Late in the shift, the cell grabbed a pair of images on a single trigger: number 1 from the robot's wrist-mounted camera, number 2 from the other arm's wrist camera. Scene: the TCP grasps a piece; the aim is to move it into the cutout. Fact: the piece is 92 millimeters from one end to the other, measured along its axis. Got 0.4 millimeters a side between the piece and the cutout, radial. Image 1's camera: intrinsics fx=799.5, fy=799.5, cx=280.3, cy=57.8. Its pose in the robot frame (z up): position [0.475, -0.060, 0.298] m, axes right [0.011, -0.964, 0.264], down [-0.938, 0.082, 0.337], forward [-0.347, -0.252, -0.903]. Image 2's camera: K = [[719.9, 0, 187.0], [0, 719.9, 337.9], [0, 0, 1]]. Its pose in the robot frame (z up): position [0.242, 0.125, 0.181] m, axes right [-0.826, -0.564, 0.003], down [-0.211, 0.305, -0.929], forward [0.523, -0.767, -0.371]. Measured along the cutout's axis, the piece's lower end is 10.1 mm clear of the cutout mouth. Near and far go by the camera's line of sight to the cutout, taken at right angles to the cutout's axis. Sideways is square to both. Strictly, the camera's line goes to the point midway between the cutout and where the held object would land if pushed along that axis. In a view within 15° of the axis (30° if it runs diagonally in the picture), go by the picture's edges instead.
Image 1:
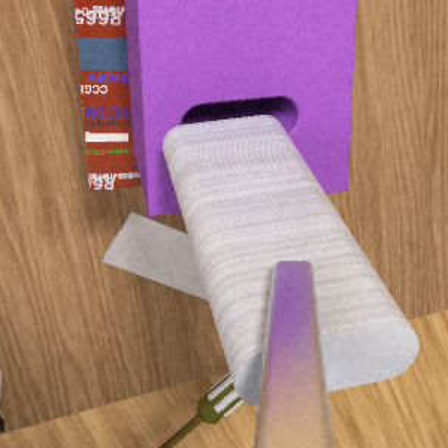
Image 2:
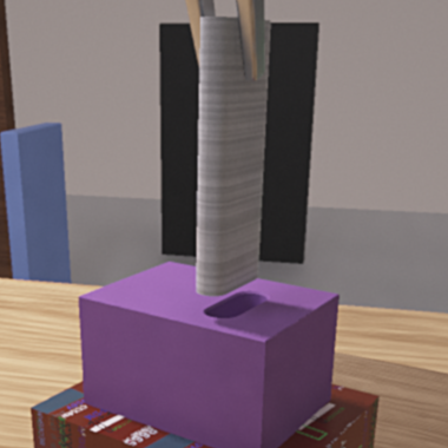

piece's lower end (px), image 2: x=228, y=283
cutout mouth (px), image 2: x=237, y=303
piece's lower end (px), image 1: x=223, y=139

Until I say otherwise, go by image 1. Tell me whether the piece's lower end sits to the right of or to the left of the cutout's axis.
left

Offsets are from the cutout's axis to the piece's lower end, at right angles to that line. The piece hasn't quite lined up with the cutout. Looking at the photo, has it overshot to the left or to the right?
It has overshot to the left.

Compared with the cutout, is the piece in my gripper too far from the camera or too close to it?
It's too close to the camera.

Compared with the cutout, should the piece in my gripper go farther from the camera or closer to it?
It should go farther from the camera.
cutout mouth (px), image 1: x=241, y=122
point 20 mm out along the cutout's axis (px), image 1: x=257, y=152
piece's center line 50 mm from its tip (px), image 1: x=269, y=236

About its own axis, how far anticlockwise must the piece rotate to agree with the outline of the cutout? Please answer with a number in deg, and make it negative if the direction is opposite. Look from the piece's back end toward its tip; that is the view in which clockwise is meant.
-1
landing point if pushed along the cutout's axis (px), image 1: x=216, y=124
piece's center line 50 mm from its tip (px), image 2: x=232, y=148
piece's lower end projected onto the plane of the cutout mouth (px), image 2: x=227, y=309
